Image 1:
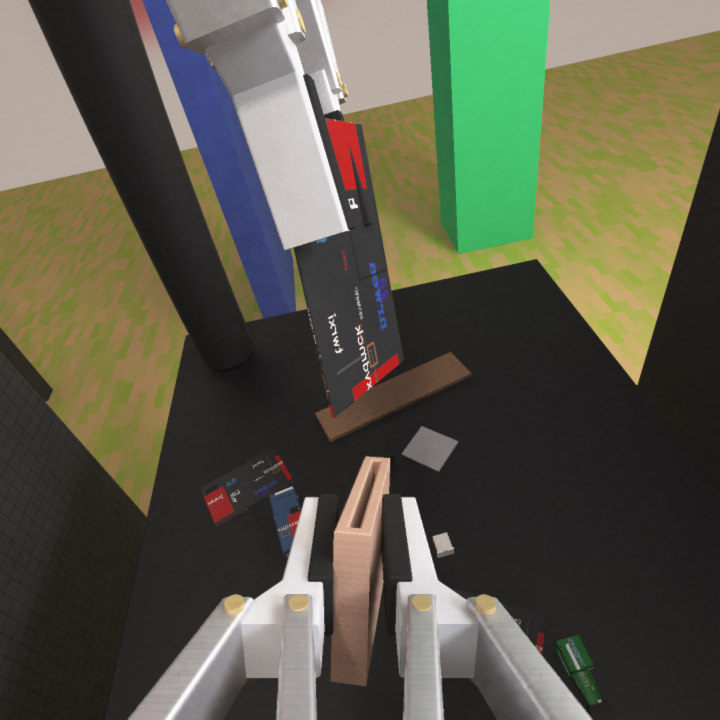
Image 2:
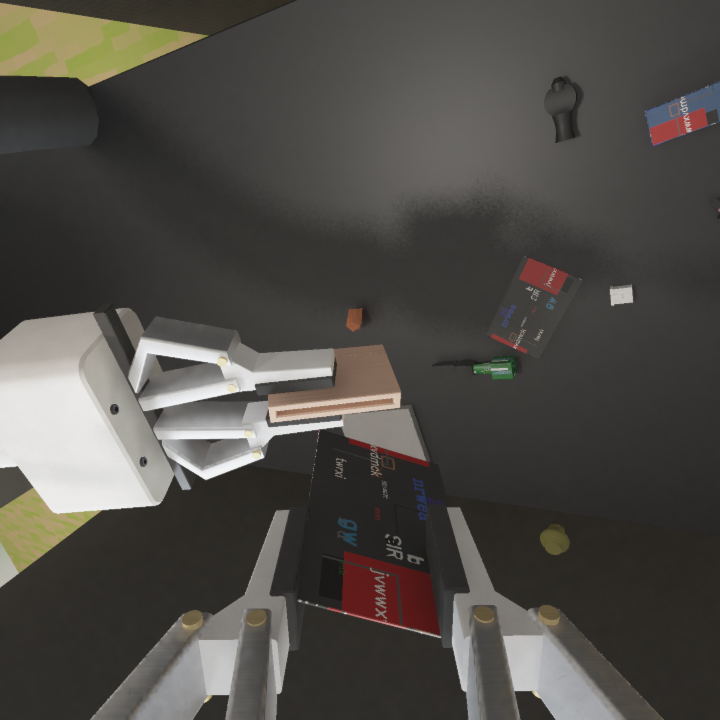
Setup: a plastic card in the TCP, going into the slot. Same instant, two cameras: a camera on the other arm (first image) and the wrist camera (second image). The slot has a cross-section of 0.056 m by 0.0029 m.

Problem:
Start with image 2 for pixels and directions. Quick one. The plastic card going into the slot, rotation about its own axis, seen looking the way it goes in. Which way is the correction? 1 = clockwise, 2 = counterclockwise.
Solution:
2

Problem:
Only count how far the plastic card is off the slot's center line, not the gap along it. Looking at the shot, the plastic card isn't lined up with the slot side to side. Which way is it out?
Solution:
Right

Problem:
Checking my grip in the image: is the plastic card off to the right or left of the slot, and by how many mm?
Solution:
Right, 14.5 mm

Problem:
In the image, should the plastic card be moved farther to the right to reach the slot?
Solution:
No

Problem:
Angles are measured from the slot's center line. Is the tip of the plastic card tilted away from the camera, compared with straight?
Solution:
Yes

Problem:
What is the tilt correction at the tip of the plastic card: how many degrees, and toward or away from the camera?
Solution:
13° toward the camera

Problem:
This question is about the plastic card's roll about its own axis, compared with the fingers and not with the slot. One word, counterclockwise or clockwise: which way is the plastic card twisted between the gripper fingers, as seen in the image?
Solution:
clockwise

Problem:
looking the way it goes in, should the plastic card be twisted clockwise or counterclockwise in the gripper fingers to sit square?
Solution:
counterclockwise

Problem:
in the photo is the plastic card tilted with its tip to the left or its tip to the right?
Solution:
right

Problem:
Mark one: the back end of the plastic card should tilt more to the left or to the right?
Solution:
right

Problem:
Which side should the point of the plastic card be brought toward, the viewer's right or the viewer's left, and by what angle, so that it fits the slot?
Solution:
The viewer's left, 7°
